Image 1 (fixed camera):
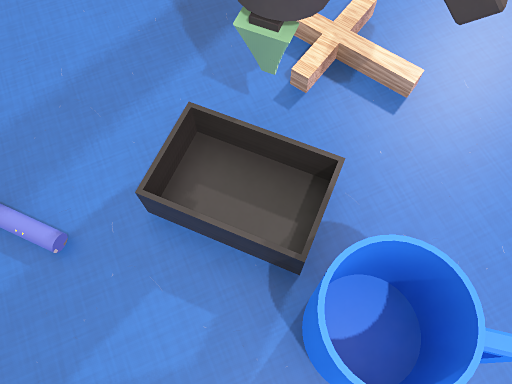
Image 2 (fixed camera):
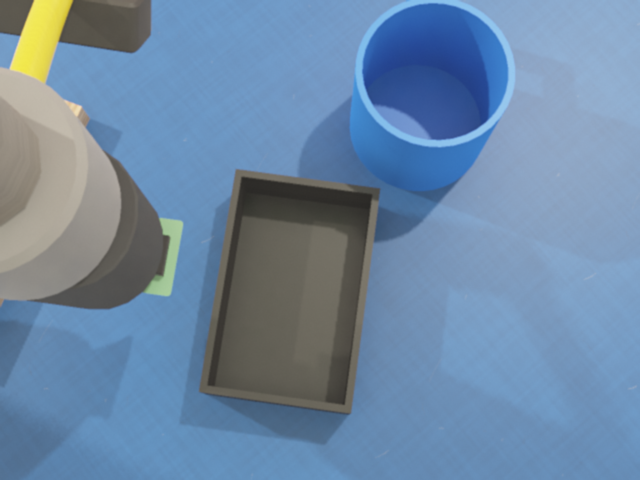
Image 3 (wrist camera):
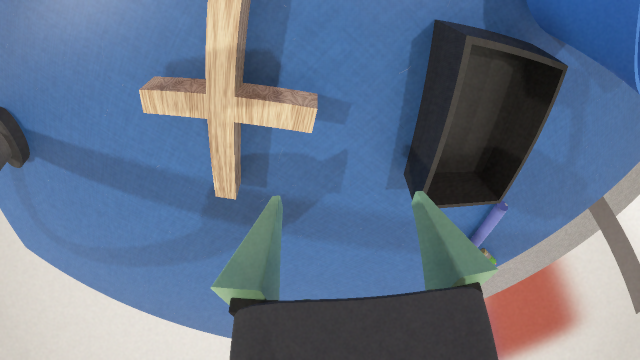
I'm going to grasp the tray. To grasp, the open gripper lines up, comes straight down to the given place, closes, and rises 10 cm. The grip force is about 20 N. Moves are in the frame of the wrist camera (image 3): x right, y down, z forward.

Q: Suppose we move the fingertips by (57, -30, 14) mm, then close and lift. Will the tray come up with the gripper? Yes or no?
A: No

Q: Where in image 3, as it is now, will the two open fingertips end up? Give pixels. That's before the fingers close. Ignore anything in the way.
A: (394, 142) and (488, 144)

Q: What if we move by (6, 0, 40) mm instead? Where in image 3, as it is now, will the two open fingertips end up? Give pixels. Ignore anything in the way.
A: (300, 196) and (399, 193)

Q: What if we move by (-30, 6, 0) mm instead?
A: (221, 212) and (352, 210)

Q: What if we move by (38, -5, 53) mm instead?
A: (349, 188) and (435, 185)

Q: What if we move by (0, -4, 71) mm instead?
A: (295, 187) and (379, 185)
